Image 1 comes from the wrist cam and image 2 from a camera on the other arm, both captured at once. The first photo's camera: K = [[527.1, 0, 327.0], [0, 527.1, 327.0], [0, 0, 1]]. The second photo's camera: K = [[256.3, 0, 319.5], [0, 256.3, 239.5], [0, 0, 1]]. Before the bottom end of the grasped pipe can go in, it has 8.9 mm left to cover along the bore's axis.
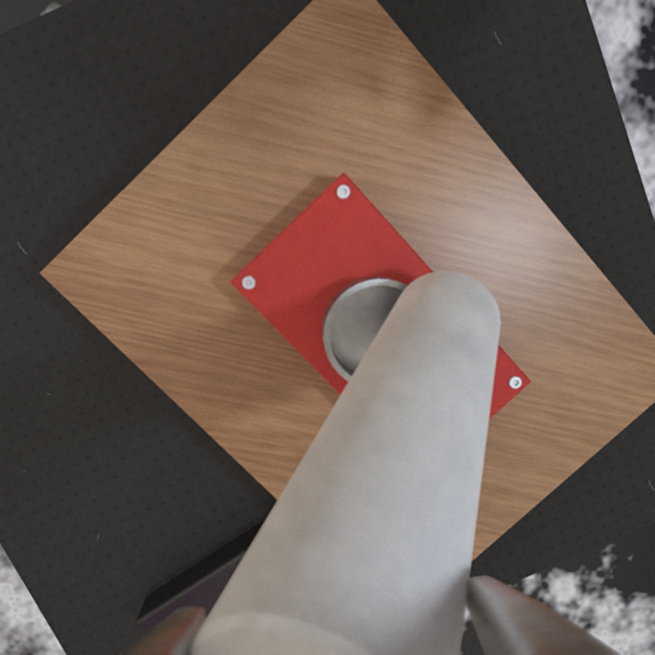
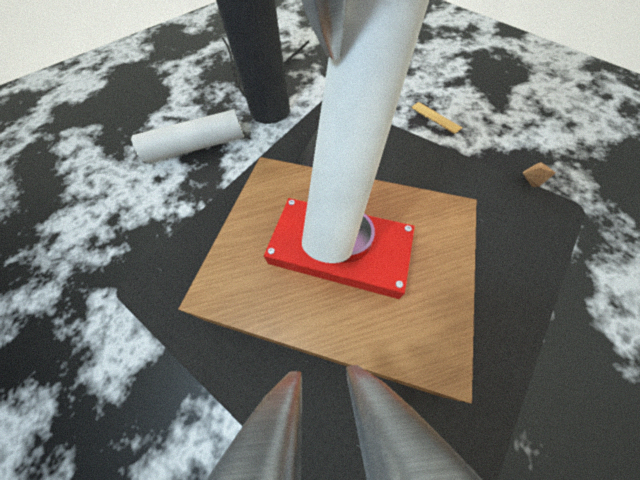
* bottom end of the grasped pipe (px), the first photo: (446, 320)
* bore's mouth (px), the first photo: (379, 335)
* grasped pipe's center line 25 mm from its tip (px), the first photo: (435, 351)
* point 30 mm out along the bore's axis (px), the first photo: (393, 351)
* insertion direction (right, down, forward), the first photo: [-0.05, -0.16, 0.99]
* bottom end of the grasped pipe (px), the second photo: (327, 245)
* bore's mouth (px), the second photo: (347, 230)
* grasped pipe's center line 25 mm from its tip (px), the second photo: (333, 216)
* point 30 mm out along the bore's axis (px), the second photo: (349, 208)
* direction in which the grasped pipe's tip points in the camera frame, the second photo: [-0.16, 0.79, 0.60]
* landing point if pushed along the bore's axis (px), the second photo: (327, 250)
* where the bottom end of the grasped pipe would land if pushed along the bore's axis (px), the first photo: (439, 317)
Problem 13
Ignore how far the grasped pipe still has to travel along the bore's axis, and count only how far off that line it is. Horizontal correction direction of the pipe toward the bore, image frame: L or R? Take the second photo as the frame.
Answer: R
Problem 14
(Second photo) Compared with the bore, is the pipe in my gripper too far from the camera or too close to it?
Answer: It's too close to the camera.
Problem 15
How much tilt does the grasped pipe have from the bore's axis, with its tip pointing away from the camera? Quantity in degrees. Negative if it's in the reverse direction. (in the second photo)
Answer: -26
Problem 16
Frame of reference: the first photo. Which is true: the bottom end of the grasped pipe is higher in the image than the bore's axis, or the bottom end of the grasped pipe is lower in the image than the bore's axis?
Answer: higher
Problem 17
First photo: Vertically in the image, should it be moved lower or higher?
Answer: Lower
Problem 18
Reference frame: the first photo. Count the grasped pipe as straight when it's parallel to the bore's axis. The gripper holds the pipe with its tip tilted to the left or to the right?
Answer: The tip is tilted to the right.
